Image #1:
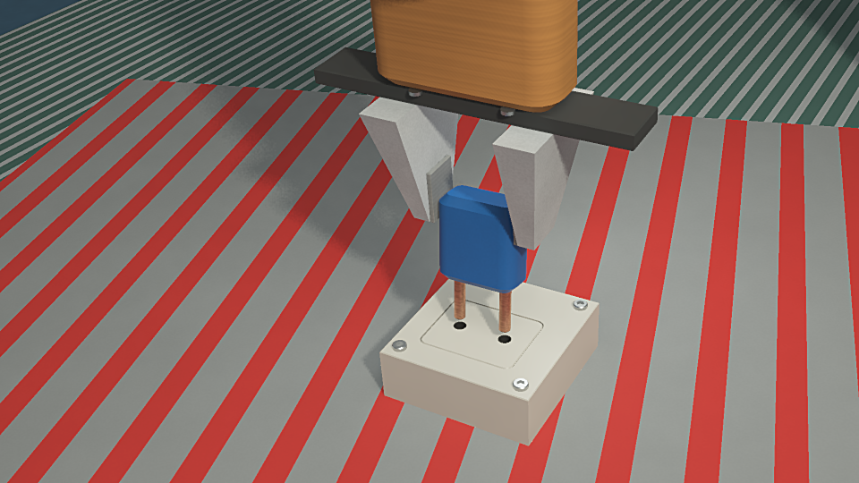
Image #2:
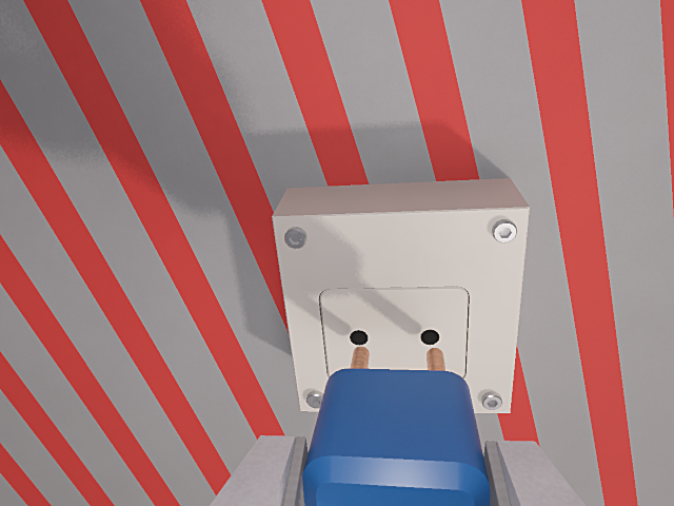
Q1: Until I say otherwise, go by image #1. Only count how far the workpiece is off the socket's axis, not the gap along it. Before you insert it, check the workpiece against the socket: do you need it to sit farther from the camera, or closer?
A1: Farther
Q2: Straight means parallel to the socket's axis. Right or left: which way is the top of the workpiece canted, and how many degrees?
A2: Right, 3 degrees
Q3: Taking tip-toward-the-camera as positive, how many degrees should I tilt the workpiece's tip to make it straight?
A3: -8 degrees
